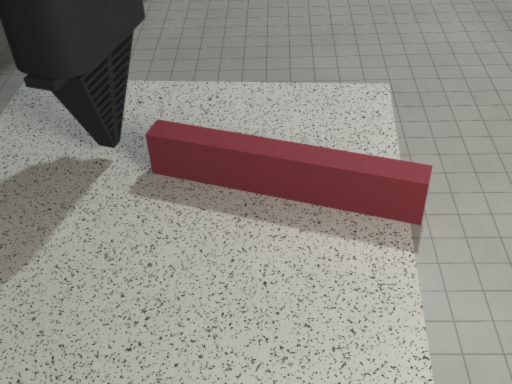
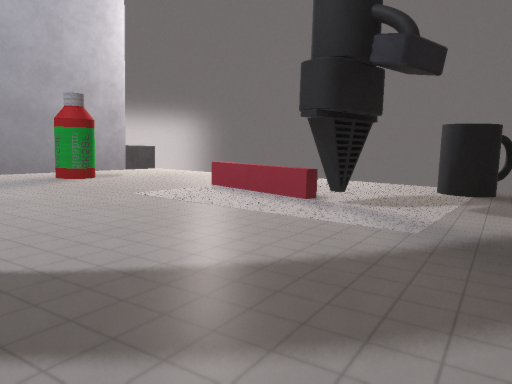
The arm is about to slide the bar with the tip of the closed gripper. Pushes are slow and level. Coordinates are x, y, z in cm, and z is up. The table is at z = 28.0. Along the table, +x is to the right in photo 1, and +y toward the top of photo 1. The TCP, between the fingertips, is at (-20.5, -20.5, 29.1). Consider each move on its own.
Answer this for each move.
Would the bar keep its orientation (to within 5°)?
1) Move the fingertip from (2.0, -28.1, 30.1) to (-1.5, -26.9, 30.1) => Yes.
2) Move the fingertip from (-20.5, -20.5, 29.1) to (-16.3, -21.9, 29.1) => Yes.
